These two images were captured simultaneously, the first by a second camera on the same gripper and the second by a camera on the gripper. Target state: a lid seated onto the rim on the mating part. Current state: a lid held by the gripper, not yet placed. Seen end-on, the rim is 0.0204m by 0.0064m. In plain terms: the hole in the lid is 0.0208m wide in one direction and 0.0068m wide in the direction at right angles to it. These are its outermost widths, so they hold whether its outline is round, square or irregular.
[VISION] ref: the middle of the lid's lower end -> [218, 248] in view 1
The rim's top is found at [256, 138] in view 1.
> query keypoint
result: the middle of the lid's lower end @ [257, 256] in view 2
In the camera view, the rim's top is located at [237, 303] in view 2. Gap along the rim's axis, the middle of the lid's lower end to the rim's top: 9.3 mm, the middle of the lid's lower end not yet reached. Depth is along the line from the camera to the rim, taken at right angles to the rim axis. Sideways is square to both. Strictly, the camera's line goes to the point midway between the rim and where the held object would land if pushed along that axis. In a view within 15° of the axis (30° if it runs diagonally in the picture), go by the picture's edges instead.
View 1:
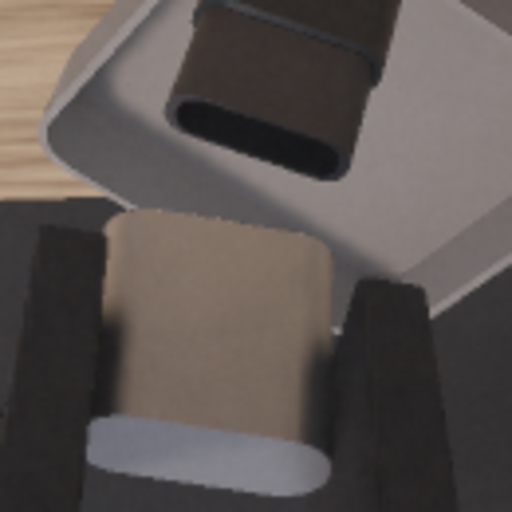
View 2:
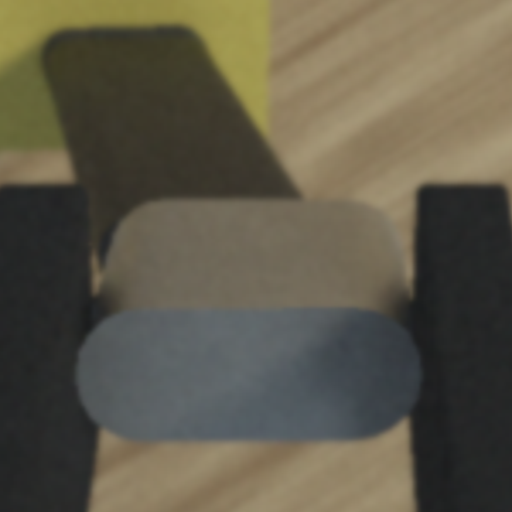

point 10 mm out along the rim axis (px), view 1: [233, 210]
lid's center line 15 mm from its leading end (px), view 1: [209, 373]
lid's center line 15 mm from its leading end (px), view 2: [252, 326]
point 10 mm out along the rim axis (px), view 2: [257, 346]
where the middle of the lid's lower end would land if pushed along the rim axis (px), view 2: [239, 221]
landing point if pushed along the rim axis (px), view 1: [240, 182]

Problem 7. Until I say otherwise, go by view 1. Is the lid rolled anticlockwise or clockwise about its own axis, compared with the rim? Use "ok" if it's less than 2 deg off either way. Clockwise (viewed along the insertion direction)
ok

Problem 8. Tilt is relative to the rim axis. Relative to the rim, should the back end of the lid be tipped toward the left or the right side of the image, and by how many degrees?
Toward the left side, 11 degrees

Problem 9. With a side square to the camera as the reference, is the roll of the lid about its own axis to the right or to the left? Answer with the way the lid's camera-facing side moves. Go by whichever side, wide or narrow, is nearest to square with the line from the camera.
right

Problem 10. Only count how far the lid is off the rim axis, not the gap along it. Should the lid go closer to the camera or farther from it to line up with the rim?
Closer

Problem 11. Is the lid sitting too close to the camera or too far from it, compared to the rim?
Too far
